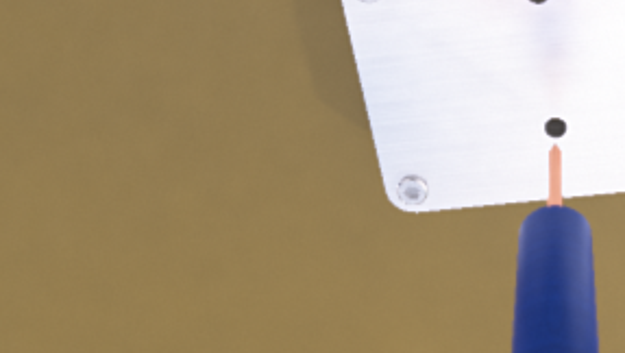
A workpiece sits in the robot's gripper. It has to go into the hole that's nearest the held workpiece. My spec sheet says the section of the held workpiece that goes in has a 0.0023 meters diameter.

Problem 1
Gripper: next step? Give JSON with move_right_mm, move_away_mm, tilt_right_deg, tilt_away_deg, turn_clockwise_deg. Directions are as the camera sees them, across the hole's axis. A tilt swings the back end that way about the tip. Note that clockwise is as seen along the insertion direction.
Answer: {"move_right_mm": 0.1, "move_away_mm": 0.5, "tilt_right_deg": 0, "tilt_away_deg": 0, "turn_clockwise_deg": 0}
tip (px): [555, 143]
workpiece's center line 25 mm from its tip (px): [555, 216]
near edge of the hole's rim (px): [555, 117]
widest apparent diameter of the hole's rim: 23 px
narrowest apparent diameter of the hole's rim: 21 px
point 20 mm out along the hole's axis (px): [555, 180]
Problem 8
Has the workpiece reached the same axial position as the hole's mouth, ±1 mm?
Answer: no
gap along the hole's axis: 7.4 mm
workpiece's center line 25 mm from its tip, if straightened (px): [555, 216]
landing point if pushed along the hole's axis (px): [555, 125]
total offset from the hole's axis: 0.5 mm
